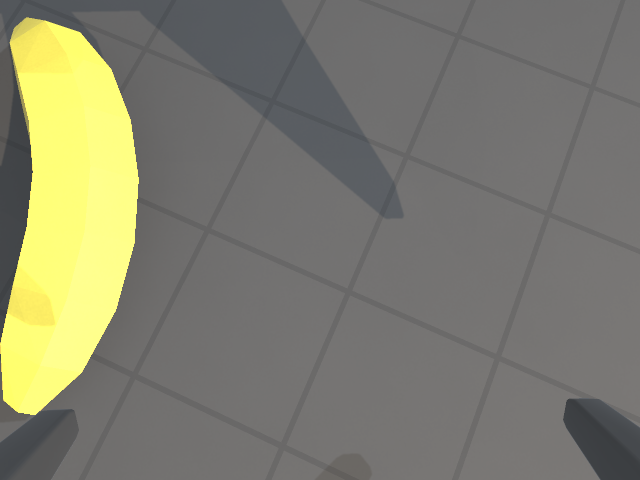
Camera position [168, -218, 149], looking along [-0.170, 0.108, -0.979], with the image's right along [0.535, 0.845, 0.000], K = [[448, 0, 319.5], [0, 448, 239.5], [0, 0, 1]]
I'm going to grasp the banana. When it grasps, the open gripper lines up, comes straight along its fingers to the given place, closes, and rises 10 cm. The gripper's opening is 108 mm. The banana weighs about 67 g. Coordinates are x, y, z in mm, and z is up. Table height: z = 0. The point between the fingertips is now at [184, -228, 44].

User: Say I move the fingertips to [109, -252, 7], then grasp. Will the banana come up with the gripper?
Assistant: Yes.
